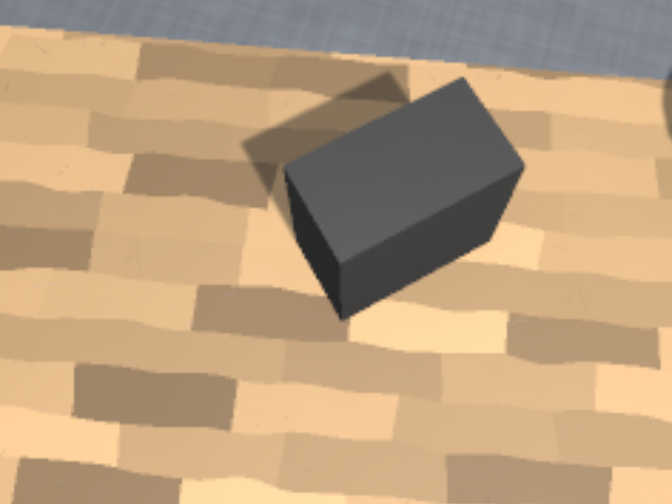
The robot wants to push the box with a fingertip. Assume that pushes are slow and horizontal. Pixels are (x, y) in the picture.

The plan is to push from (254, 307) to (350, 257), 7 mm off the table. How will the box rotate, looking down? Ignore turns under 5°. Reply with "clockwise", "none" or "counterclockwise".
none
